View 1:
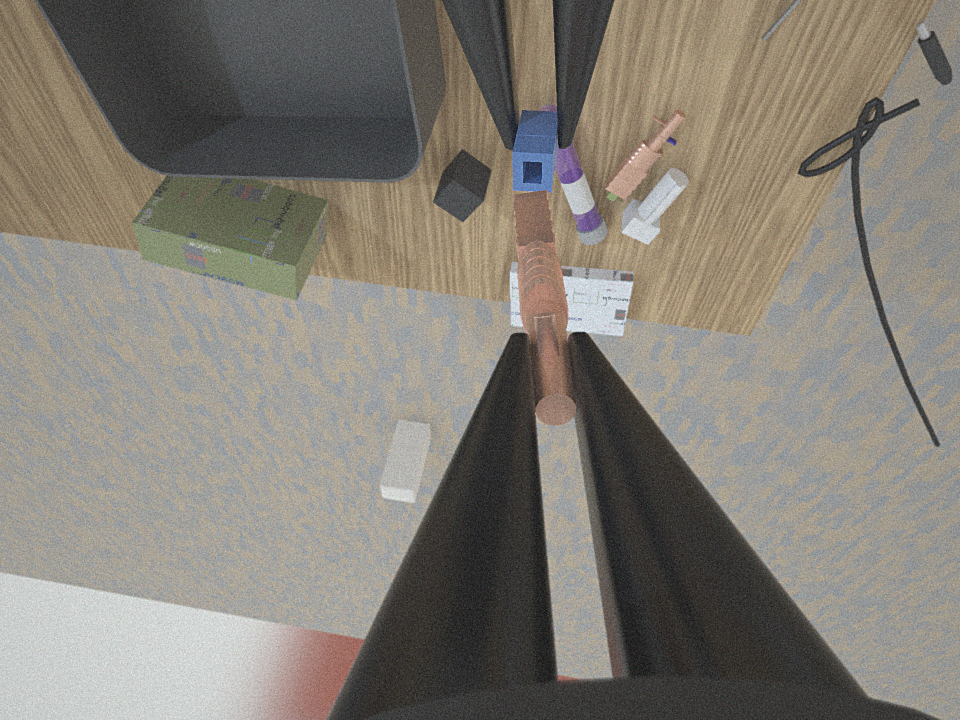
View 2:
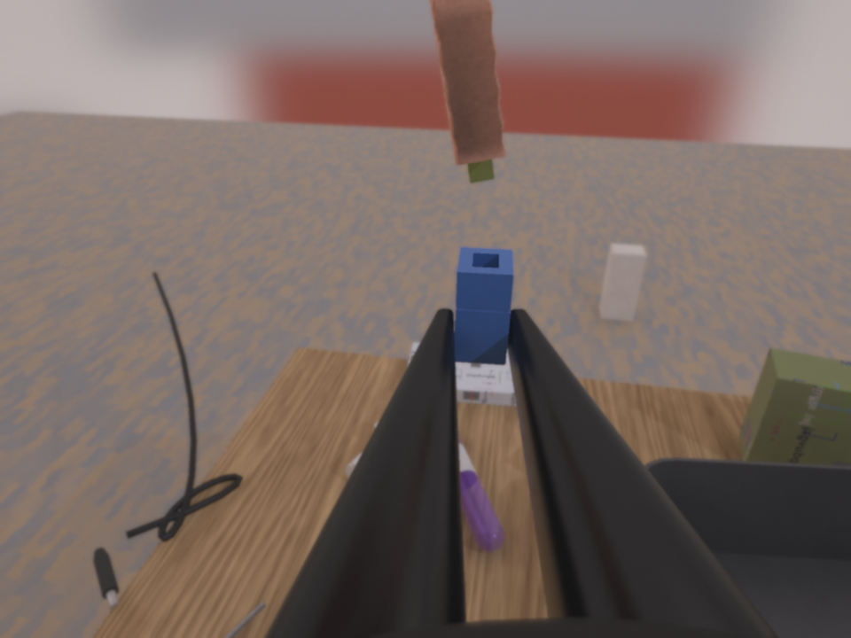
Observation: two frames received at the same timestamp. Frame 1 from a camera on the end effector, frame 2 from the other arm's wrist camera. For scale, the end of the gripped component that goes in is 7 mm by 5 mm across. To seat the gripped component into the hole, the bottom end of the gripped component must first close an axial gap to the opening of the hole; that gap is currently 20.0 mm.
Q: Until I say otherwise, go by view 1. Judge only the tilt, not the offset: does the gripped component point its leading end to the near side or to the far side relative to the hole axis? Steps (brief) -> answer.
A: Leading end at (532, 212)
50 mm back along its center line: (543, 307)
If it were straight, that would be at (509, 342)
The difference has a component of 34.1 px to the near side
At about 2.73 px/mm, that's 34.1 / 2.73 = 12.5 mm
Its rear end leans asin(12.5 / 50) = 14° that way, so its leading end points to the far side
=> far side
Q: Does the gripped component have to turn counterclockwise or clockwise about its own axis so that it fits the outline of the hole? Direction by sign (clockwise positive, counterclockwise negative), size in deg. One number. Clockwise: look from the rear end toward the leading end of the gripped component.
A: 8
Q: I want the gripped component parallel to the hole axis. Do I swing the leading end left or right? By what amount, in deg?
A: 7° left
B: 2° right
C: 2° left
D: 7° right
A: D
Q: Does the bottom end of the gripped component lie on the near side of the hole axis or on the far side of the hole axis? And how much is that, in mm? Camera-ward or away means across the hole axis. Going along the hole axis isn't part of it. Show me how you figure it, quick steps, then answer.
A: View 1: leading end at (532, 212), hole at (532, 172)
View 2: leading end at (480, 173), hole at (485, 260)
Let g be the gap along the axis, d the offset away from view 1's camera, and s the offset to the right in view 1
s ≈ 2.1 mm
In view 1 it looks 11.0 mm out along the axis: 0.59 g + 0.81 d - 0.01 s = 11.0
In view 2 it looks 18.0 mm out along the axis: 0.92 g + 0.39 d + 0.05 s = 18.0
Solving: g = 19.8 mm, d = -0.8 mm
=> near side, 0.8 mm
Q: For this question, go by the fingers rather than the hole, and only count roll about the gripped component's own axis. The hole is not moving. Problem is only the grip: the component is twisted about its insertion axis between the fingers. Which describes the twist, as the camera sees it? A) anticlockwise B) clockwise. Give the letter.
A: A
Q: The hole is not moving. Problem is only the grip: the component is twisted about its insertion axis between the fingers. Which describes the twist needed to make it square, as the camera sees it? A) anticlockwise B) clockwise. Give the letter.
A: B
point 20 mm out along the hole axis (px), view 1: (524, 213)
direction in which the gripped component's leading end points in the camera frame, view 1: [0.01, -0.62, 0.78]
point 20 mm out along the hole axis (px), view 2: (491, 173)
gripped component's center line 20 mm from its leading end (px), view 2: (468, 77)
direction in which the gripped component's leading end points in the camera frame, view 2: [0.18, 0.73, 0.66]
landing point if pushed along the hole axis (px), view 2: (475, 261)
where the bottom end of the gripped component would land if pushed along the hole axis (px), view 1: (539, 171)
